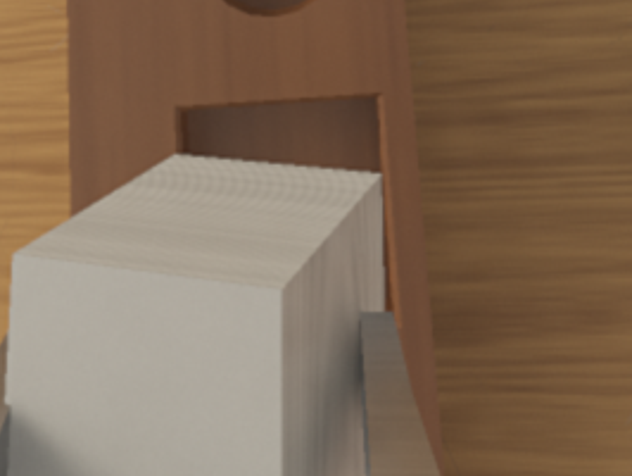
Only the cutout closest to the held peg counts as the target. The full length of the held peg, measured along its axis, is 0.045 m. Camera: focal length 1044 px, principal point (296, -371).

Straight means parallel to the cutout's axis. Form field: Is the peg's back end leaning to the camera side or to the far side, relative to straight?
The back end leans 2° to the far side.
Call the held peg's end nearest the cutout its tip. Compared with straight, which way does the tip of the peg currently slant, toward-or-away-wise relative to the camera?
Toward the camera
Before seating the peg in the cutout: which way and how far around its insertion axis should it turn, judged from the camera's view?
counterclockwise 4°
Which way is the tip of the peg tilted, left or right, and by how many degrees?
Right, 17 degrees
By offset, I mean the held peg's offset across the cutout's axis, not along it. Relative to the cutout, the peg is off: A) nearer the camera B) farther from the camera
A
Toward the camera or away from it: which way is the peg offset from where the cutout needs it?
Toward
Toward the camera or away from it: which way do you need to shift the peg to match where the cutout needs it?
Away
